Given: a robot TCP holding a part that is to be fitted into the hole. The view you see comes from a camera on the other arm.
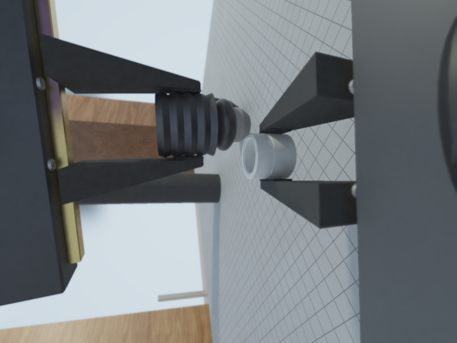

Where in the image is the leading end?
[247, 125]
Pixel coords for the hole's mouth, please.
[248, 156]
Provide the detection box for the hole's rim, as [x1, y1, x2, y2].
[243, 139, 254, 173]
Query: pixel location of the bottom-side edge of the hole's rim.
[248, 173]
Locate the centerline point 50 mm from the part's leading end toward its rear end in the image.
[158, 125]
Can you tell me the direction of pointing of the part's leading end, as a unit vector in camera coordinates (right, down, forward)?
[0.97, -0.06, 0.25]
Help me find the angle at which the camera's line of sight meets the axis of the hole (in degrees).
70.2°
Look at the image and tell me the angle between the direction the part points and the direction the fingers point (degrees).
4.9°
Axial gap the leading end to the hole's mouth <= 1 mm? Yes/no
yes
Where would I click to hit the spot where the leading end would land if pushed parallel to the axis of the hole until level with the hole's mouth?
[247, 125]
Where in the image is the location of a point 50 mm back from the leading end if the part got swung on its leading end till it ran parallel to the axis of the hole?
[158, 121]
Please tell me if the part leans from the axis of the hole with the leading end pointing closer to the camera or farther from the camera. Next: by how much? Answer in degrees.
0.0°
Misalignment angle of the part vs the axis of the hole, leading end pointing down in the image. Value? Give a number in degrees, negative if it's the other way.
-2.8
